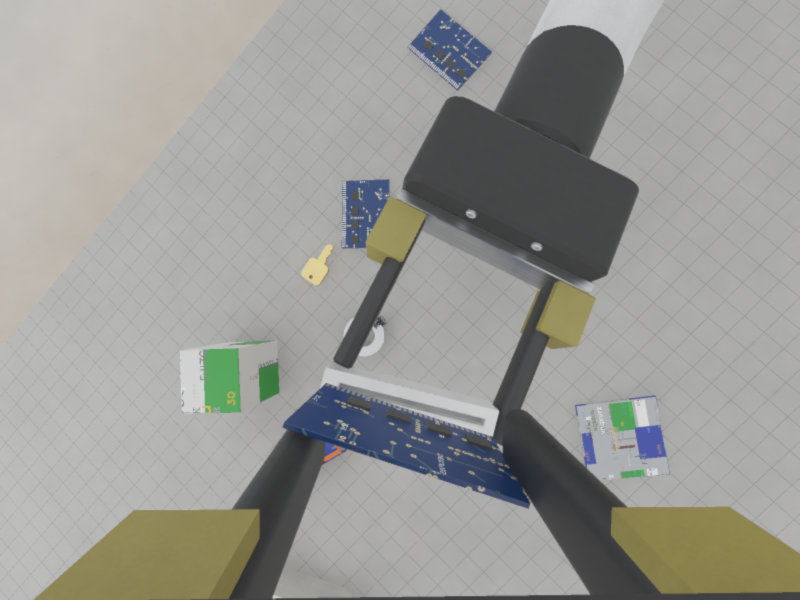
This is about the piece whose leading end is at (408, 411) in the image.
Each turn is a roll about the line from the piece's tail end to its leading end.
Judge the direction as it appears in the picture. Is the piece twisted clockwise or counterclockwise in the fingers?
Clockwise
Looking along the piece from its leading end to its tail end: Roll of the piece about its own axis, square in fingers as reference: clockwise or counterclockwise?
Counterclockwise
